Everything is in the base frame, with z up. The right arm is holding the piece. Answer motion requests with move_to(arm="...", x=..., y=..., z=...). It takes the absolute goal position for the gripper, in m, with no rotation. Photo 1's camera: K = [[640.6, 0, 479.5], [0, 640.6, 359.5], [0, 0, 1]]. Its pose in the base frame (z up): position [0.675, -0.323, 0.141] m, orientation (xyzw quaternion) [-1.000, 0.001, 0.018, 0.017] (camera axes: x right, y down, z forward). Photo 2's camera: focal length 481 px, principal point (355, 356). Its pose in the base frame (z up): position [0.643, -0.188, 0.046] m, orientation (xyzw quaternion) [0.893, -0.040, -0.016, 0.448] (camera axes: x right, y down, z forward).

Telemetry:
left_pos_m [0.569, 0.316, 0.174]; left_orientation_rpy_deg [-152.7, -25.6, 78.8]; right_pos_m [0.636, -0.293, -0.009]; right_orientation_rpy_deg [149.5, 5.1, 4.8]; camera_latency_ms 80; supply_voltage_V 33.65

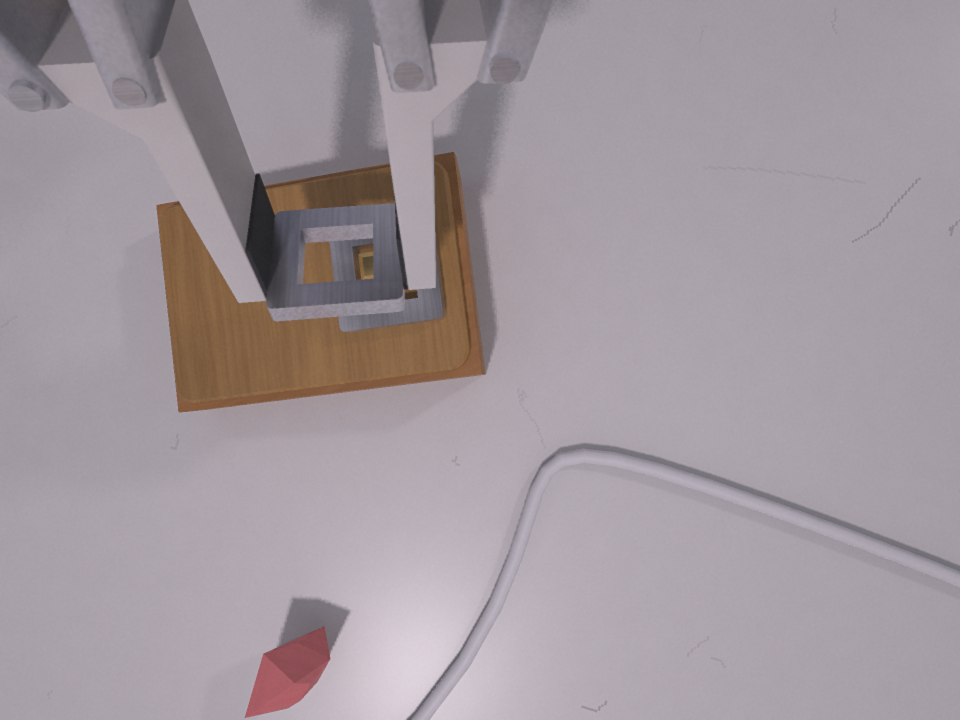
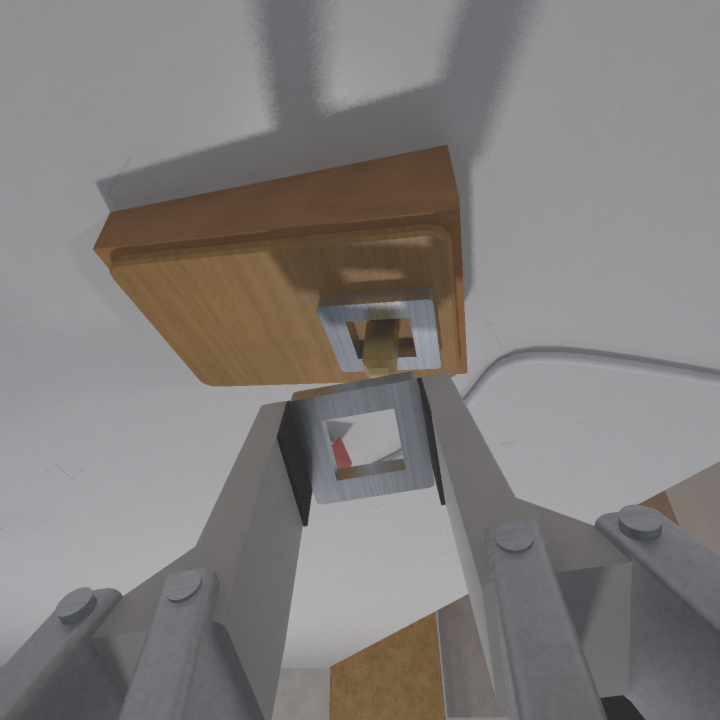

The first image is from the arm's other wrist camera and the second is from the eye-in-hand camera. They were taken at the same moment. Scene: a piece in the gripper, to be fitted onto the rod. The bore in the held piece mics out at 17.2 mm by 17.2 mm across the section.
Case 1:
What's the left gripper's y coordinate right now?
0.316

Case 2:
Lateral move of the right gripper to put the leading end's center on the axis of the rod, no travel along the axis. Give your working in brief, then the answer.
Now at [0.636, -0.293, -0.009]
Move by [0.003, 0.003, 0.000]
x: 0.636 + 0.003 = 0.639
y: -0.293 + 0.003 = -0.290
z: -0.009 + 0.000 = -0.009
Answer: move_to(arm="right", x=0.639, y=-0.290, z=-0.009)
